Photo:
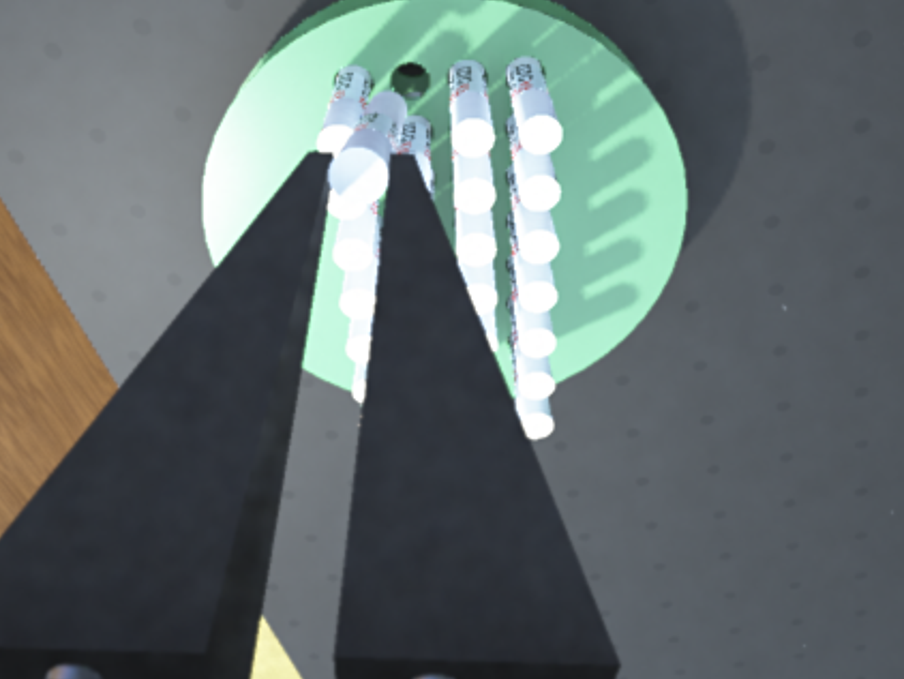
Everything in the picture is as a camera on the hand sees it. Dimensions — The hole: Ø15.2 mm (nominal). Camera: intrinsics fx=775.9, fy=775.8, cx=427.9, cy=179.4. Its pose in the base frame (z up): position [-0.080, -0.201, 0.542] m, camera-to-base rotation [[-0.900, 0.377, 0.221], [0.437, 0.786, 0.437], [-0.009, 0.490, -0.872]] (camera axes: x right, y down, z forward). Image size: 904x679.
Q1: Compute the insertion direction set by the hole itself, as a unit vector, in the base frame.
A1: [0.00, 0.00, -1.00]

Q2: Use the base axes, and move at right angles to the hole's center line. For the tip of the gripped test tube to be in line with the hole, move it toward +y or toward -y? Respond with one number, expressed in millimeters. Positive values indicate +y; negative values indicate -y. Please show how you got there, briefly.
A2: Move to the right ≈ 7.0 mm, along [-0.84, 0.54, 0.00]
Move away from the viewer ≈ 3.4 mm, along [0.54, 0.84, 0.00]
y: 7.0 × 0.54 + 3.4 × 0.84 = 6.6 mm
Final answer: 6.6

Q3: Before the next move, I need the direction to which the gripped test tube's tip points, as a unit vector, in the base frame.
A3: [0.10, 0.24, -0.97]

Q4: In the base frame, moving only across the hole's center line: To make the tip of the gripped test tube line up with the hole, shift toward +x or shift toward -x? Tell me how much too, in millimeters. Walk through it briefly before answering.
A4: Move to the right ≈ 7.0 mm, along [-0.84, 0.54, 0.00]
Move away from the viewer ≈ 3.4 mm, along [0.54, 0.84, 0.00]
x: 7.0 × -0.84 + 3.4 × 0.54 = -4.0 mm
Final answer: 4.0 mm -x

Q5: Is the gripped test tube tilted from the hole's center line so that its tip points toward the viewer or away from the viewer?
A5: Away

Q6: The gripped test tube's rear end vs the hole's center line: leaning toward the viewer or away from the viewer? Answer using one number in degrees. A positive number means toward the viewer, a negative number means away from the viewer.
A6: 15

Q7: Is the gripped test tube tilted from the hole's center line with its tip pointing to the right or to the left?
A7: Right

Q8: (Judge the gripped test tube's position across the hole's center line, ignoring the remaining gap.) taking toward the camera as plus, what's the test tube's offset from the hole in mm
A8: +3.4 mm

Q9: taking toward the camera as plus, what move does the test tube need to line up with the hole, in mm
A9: -3.4 mm

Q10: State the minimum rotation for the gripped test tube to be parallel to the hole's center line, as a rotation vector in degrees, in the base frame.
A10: [-14, 6, 0]
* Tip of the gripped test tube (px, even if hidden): [387, 109]
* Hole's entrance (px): [410, 81]
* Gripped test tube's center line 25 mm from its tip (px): [382, 122]
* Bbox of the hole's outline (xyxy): [390, 62, 429, 99]
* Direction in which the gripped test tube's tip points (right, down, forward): [0.02, -0.25, 0.97]
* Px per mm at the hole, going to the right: 2.6
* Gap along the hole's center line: 35.9 mm
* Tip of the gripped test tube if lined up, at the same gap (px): [407, 121]
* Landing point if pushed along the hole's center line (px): [392, 71]
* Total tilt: 15 degrees
